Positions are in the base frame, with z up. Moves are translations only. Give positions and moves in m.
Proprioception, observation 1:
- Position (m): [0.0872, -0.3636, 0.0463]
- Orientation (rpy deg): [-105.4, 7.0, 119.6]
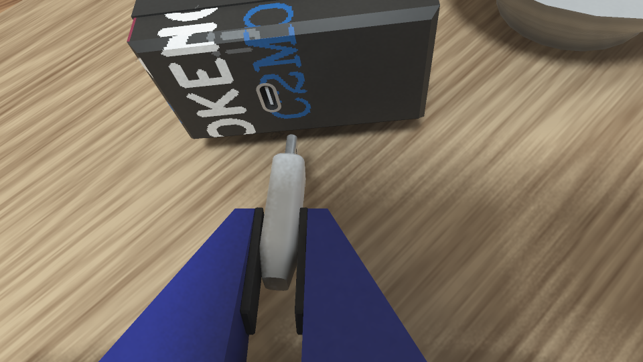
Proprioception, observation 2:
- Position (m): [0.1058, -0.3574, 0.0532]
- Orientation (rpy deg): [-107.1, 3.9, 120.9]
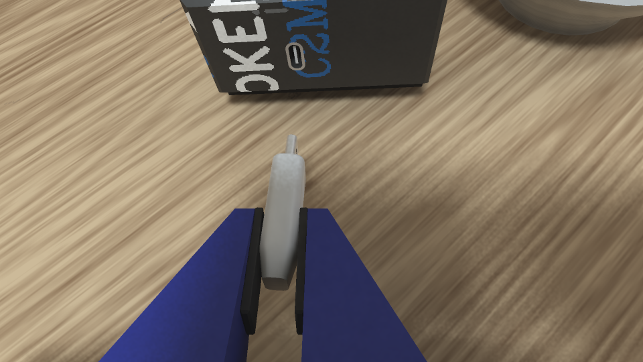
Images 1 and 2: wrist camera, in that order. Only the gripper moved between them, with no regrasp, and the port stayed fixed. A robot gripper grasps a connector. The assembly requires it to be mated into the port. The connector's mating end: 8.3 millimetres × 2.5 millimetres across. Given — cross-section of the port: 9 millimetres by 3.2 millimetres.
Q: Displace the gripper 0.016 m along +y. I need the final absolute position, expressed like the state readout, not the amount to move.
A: [0.1058, -0.3414, 0.0532]
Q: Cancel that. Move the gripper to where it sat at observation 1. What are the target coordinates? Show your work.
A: Now at [0.1058, -0.3574, 0.0532]
Move by [-0.0186, -0.0062, -0.0069]
x: 0.1058 - 0.0186 = 0.0872
y: -0.3574 - 0.0062 = -0.3636
z: 0.0532 - 0.0069 = 0.0463
So: [0.0872, -0.3636, 0.0463]
